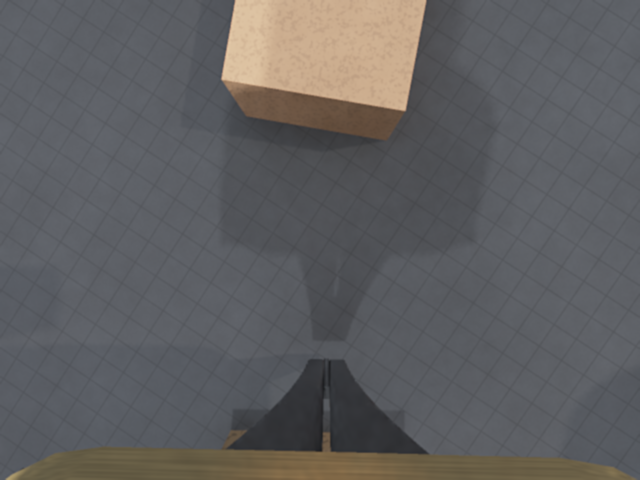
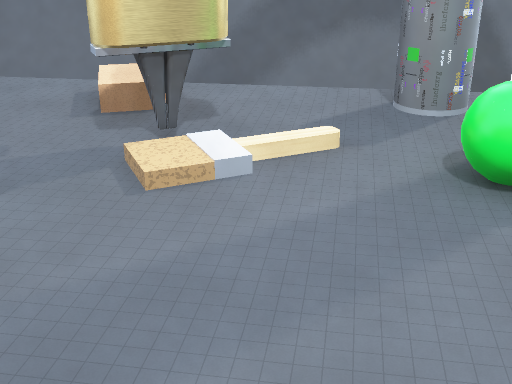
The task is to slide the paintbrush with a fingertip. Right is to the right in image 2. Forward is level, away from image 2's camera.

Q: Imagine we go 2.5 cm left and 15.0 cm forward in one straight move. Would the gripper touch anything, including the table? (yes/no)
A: yes
